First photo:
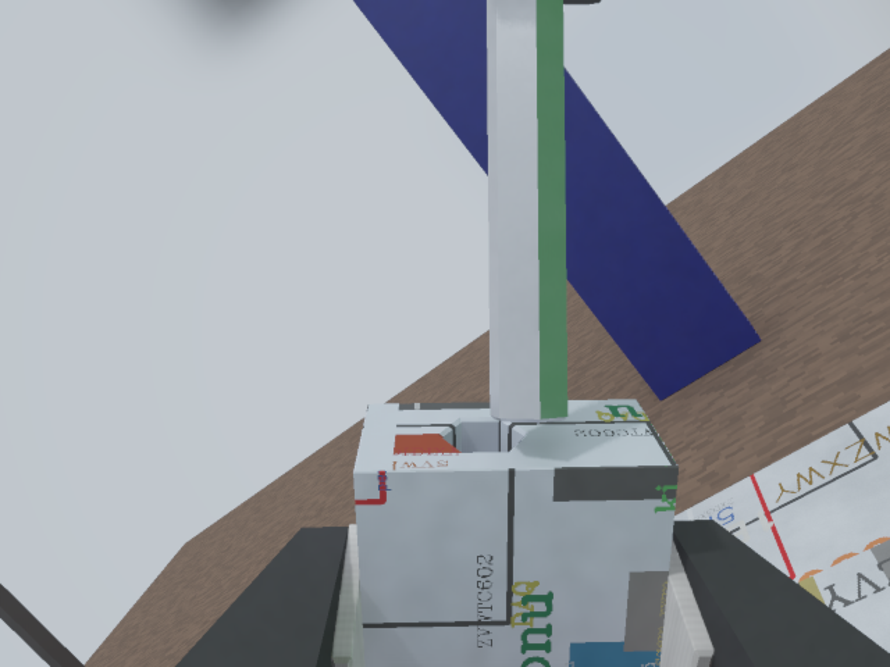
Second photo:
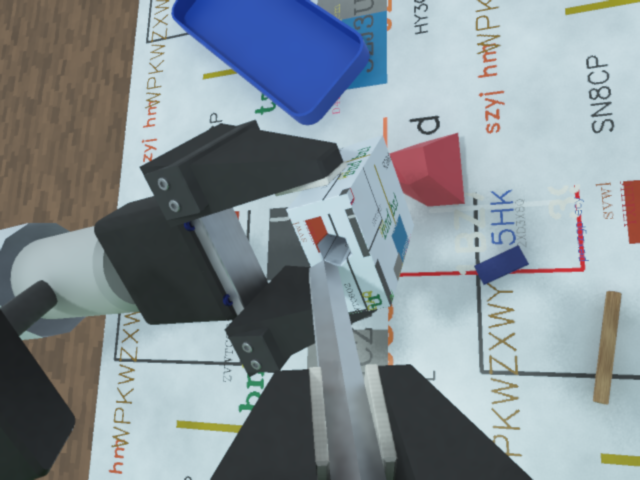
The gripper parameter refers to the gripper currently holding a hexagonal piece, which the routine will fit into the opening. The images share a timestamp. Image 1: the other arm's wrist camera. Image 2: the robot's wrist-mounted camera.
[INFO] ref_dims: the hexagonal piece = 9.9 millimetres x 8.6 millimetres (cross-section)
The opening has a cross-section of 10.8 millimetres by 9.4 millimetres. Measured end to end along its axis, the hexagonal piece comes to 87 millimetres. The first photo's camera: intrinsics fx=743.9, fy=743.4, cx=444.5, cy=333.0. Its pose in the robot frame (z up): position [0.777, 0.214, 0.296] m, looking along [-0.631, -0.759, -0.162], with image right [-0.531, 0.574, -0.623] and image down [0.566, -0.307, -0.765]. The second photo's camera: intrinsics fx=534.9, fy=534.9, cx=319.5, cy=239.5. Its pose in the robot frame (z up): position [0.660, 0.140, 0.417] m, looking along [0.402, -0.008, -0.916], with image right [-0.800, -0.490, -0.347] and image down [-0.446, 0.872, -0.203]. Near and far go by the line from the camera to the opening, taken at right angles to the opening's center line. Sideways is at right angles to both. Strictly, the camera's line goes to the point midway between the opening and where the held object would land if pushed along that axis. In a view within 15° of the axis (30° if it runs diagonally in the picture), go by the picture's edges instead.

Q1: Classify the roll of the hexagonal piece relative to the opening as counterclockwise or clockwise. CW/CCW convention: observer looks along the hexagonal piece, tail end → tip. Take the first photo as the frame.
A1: clockwise
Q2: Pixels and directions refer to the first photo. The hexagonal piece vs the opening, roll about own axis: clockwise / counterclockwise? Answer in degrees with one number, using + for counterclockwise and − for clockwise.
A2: -21
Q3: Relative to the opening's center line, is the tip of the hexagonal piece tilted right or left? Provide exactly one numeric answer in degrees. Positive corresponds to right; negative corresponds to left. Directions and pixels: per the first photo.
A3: 1
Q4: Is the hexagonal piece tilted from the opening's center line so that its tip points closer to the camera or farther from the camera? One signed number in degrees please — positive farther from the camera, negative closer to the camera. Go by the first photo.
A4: -20
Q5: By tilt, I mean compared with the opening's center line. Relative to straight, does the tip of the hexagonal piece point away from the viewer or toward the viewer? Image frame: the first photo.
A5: toward
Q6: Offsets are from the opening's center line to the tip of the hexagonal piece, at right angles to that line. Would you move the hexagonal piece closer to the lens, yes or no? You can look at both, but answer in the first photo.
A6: No
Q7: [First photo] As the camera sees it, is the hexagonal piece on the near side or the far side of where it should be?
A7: the near side
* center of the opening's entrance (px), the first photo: (483, 433)
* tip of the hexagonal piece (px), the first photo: (528, 419)
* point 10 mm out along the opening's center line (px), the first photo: (483, 362)
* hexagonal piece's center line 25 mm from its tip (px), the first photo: (526, 219)
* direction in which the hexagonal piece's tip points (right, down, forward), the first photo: [0.01, 1.00, -0.03]
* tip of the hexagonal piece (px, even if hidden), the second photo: (323, 274)
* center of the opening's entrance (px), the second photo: (333, 249)
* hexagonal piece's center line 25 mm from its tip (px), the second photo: (330, 314)
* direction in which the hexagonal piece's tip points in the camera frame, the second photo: [-0.06, -0.35, 0.93]
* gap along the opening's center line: 4.1 mm
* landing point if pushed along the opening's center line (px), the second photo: (327, 267)
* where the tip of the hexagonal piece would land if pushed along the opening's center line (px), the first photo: (527, 448)
